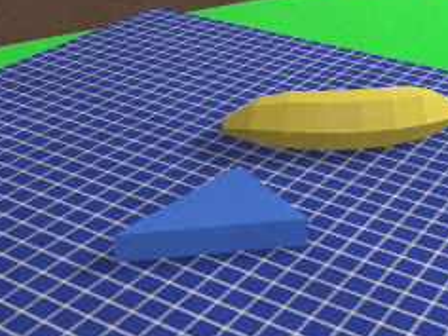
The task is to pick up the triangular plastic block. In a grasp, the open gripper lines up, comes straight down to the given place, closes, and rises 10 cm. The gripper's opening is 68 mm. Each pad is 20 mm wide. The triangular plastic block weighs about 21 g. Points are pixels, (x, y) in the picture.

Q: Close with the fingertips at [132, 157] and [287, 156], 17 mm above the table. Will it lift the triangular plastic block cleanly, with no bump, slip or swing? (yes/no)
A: no
